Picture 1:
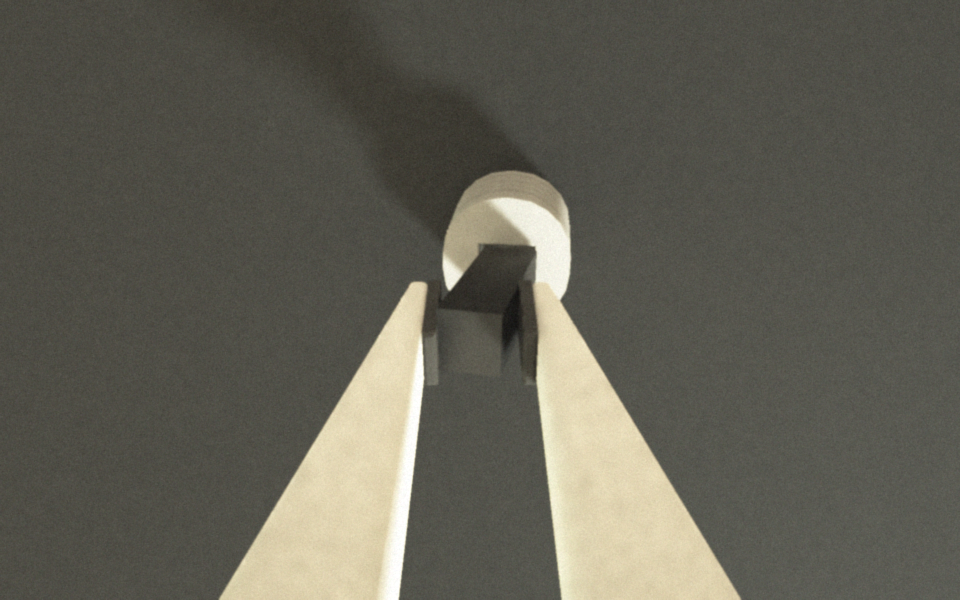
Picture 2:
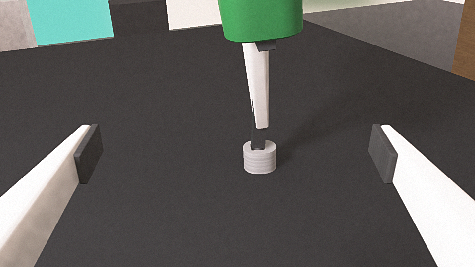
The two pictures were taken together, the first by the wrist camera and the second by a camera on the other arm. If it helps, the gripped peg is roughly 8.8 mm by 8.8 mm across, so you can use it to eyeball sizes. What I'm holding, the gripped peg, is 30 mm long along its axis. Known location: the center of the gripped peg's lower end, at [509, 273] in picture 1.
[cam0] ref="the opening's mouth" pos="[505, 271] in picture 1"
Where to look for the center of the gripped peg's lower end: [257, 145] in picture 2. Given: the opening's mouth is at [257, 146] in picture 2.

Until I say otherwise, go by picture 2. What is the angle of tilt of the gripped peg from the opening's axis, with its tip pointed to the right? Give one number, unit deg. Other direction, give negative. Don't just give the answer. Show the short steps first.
Tip at [257, 145]
10 mm back along its center line: [258, 132]
If it were straight, that would be at [257, 132]
The difference has a component of 1.1 px to the right
At about 1.46 px/mm, that's 1.1 / 1.46 = 0.8 mm
Its rear end leans asin(0.8 / 10) = 5° that way, so its tip points to the left
So: -5
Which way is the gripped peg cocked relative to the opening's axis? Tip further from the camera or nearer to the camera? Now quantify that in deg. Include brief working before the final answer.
Tip at [257, 145]
10 mm back along its center line: [258, 132]
If it were straight, that would be at [257, 132]
The difference has a component of 0.9 px further from the camera
At about 0.64 px/mm, that's 0.9 / 0.64 = 1.4 mm
Its rear end leans asin(1.4 / 10) = 8° that way, so its tip points nearer to the camera
So: Nearer, 8°
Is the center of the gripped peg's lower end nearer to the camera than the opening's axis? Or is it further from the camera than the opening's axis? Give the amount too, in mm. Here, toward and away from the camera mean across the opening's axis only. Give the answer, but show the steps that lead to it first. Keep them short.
Picture 2: tip at [257, 145], opening at [257, 146]
Picture 1: tip at [509, 273], opening at [505, 271]
Let g be the gap along the axis, d the offset away from picture 2's camera, and s the offset to the right in picture 2
s ≈ 0.1 mm
In picture 2 it looks 0.6 mm out along the axis: 0.88 g + 0.47 d = 0.6
In picture 1 it looks 0.7 mm across the axis (right is positive): -1.0 d - 0.01 s = 0.7
Solving: g = 1.1 mm, d = -0.7 mm
So: Nearer, 0.7 mm
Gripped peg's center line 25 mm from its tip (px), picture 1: [476, 329]
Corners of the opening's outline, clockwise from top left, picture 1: [478, 244], [534, 246], [532, 297], [478, 295]
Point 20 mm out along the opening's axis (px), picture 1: [496, 326]
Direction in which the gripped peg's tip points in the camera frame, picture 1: [0.22, -0.33, 0.92]
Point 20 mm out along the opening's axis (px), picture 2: [257, 120]
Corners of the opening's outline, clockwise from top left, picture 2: [250, 144], [263, 143], [265, 149], [251, 150]
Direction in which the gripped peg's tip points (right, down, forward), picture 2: [-0.04, 0.95, 0.32]
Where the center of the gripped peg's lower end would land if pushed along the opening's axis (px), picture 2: [257, 147]
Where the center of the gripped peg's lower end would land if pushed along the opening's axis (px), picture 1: [510, 271]
